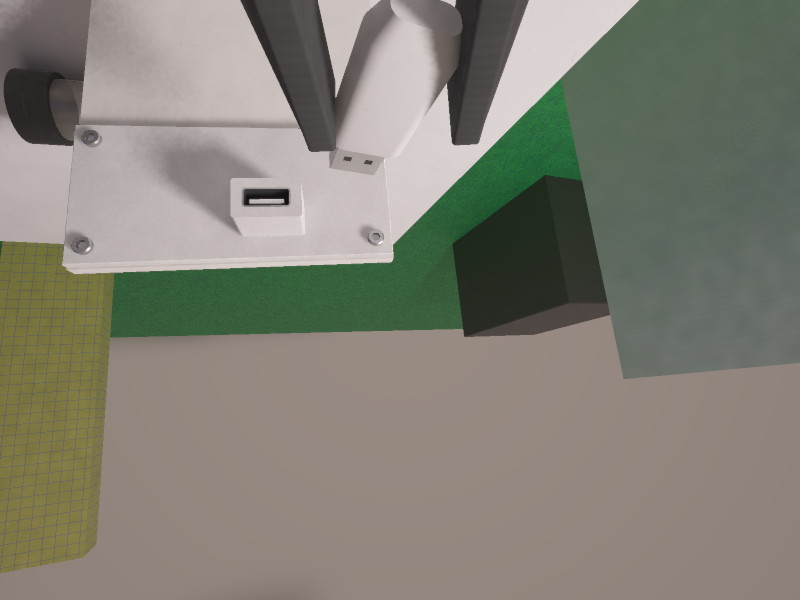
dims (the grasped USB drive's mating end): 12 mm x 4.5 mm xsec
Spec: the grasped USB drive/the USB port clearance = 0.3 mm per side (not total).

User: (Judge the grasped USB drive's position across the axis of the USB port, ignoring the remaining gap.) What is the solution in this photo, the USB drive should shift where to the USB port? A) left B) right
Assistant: A

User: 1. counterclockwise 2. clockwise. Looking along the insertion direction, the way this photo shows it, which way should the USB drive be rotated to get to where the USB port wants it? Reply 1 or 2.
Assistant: 1

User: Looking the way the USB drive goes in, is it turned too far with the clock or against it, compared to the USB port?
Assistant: With it

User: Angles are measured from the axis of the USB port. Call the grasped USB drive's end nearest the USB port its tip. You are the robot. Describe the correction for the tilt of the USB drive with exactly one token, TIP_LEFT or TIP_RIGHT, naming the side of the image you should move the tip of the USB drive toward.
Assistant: TIP_RIGHT

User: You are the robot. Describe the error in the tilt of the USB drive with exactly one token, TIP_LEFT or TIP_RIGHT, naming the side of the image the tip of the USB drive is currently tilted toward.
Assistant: TIP_LEFT
